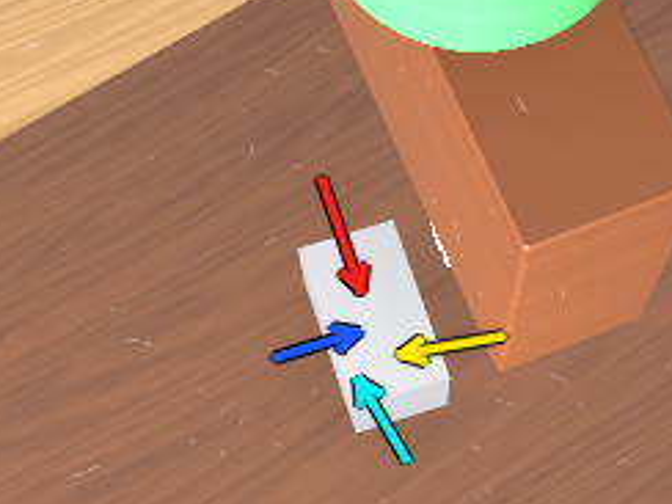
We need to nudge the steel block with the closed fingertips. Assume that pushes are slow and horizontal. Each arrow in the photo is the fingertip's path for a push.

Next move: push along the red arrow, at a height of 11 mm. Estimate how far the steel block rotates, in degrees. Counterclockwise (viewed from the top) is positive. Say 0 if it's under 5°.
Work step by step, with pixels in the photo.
The push goes from (321, 179) to (360, 290).
In the photo, it goes mostly down.
The center of mass is at (374, 328).
The push's line passes through the center of mass.
Pushing down, through the center of mass, slides it with almost no turn.
Answer: 0
